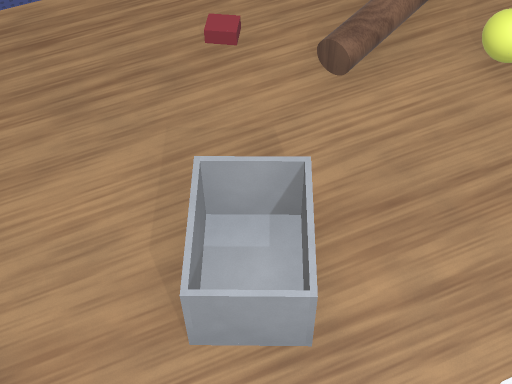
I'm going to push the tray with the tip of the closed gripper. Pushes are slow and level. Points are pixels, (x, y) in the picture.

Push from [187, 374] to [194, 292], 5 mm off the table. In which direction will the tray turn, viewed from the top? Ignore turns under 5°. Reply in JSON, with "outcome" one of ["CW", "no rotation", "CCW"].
{"outcome": "CW"}
